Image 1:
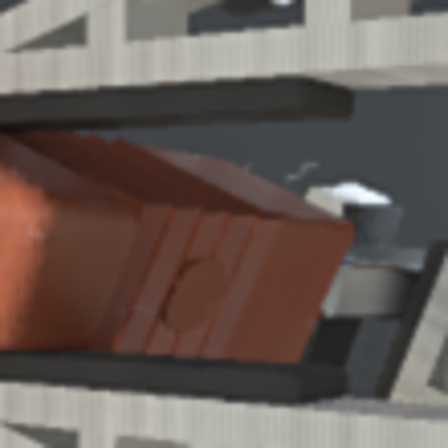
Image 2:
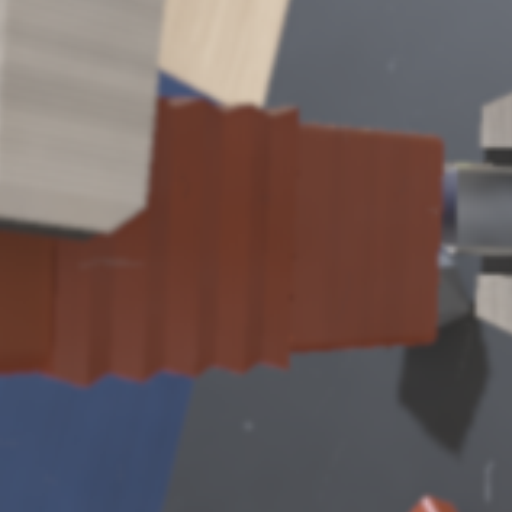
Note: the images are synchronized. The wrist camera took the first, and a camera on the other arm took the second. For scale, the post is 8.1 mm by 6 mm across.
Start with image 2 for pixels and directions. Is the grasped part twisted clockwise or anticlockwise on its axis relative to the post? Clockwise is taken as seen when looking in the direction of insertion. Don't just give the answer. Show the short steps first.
Across its leading end, its midline runs from (377, 334) to (386, 136)
Matched to the post, that would run from (381, 335) to (382, 136)
So it's rolled about 3° clockwise
=> Clockwise
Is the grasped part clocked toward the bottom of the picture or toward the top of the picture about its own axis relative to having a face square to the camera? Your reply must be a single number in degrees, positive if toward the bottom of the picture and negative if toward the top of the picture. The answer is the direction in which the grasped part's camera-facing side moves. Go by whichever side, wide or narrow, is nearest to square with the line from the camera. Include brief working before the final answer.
Across its leading end, its midline runs from (377, 334) to (386, 136)
Square to the camera, that would run from (380, 335) to (383, 136)
So it's rolled about 3° toward the bottom of the picture
=> 3
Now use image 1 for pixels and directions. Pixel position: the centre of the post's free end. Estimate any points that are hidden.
(302, 274)
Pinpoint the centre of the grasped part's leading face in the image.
(255, 261)
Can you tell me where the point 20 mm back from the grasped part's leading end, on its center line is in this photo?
(130, 249)
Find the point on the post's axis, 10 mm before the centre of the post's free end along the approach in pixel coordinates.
(246, 269)
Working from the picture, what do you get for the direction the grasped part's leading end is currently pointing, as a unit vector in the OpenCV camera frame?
[0.72, 0.04, 0.69]
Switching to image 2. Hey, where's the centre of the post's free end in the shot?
(425, 208)
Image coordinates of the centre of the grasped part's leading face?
(382, 235)
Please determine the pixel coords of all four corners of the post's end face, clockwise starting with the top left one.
(409, 174), (441, 172), (441, 244), (408, 244)
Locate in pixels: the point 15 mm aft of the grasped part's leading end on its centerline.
(234, 234)
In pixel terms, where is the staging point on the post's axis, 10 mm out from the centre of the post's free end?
(336, 205)
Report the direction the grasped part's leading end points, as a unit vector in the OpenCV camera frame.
[0.72, 0.00, 0.70]
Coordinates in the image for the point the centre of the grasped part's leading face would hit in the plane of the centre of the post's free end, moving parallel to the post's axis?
(423, 236)
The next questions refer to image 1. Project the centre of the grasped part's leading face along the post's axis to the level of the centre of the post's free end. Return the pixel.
(282, 263)
